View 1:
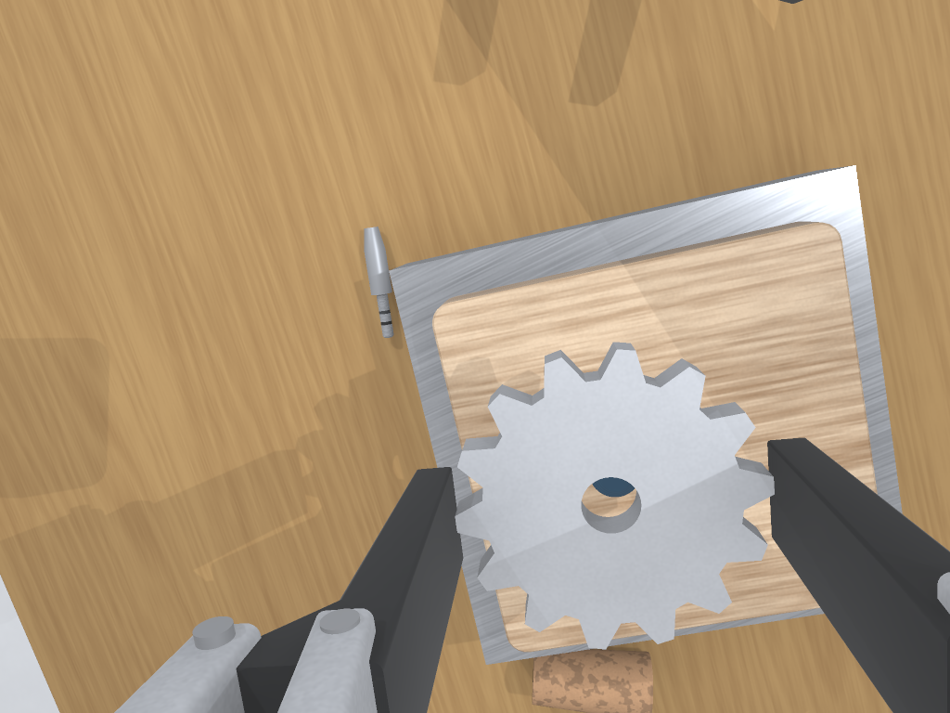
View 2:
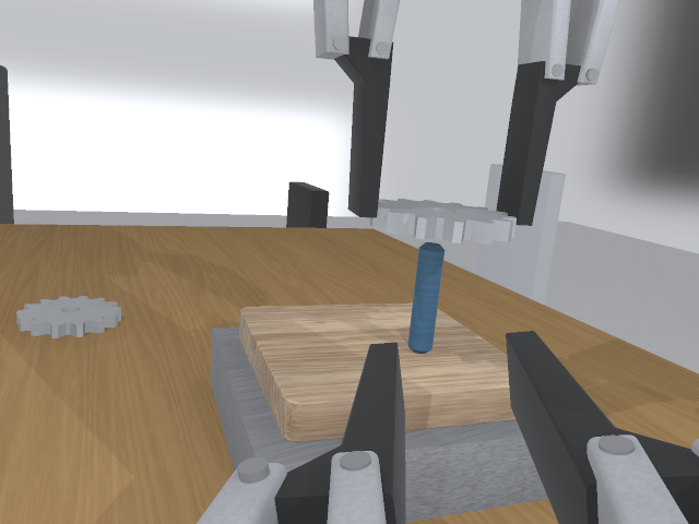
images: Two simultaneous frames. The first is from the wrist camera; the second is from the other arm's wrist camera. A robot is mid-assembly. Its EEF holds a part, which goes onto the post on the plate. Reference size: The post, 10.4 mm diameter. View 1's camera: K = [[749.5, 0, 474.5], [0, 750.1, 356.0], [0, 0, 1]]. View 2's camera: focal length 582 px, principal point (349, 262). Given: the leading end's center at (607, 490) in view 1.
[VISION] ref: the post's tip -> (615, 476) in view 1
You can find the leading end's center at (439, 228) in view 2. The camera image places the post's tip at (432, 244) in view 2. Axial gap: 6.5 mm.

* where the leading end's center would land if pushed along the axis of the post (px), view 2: (437, 244)
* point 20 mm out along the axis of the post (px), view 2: (438, 194)
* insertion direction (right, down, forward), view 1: [0.09, -0.20, 0.98]
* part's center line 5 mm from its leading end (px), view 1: (609, 500)
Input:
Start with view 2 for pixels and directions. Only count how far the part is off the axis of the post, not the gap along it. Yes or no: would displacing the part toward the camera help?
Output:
Yes
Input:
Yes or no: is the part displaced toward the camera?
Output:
No
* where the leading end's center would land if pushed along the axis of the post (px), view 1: (605, 478)
